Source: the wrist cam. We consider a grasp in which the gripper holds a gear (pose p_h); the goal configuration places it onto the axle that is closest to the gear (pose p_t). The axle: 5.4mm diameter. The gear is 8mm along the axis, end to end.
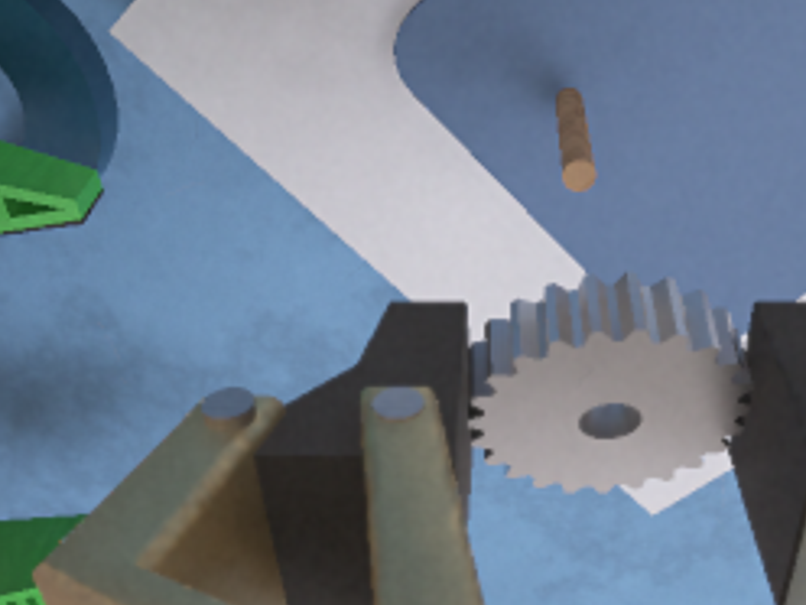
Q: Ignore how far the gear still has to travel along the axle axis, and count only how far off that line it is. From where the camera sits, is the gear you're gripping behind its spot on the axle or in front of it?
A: Behind
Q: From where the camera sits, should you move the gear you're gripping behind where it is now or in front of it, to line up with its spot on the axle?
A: In front
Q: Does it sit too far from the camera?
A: Yes.
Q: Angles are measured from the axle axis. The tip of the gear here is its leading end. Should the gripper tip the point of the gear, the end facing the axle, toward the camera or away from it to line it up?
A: Away from it
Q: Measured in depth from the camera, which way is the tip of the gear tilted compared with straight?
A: Toward the camera
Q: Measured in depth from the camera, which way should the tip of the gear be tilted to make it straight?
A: Away from the camera
